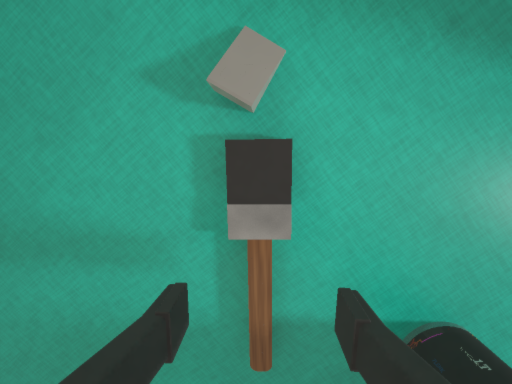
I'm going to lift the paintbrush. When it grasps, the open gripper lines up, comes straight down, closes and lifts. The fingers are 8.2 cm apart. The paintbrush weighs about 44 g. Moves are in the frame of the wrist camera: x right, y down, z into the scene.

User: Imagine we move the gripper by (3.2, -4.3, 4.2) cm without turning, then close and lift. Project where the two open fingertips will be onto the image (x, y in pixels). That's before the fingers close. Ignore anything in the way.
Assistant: (248, 218) and (358, 220)

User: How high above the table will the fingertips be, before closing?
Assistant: 0.5 cm

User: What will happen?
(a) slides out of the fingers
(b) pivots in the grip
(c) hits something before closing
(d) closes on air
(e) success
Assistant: c

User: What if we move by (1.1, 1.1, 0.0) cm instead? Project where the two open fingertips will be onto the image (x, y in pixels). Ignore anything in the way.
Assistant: (208, 322) and (355, 328)

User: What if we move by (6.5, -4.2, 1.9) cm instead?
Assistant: (297, 224) and (427, 227)

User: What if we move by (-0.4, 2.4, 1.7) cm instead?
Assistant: (191, 327) and (320, 332)

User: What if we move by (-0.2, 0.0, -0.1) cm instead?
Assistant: (184, 305) and (332, 310)

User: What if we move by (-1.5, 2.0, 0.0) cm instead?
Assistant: (162, 338) and (308, 344)

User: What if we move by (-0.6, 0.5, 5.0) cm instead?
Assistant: (200, 278) and (305, 281)

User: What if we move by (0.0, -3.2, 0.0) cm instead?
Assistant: (188, 246) and (335, 250)
